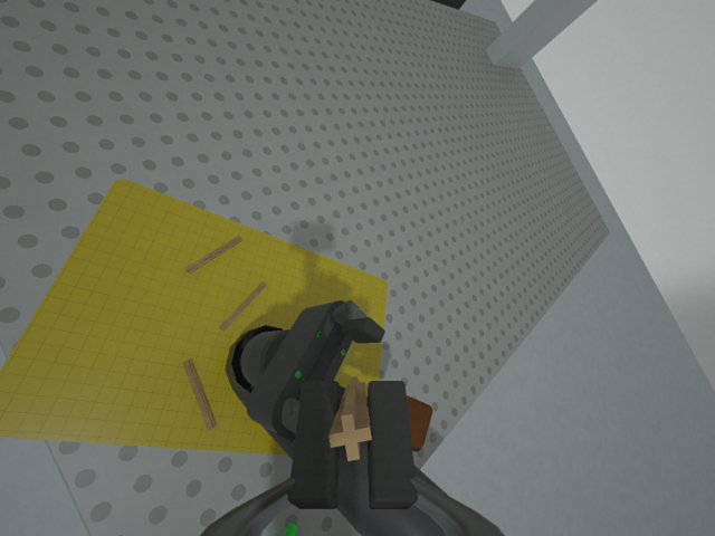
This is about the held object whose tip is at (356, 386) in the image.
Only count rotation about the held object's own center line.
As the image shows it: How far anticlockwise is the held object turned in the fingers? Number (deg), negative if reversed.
10
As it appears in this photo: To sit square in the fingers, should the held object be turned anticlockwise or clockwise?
Clockwise
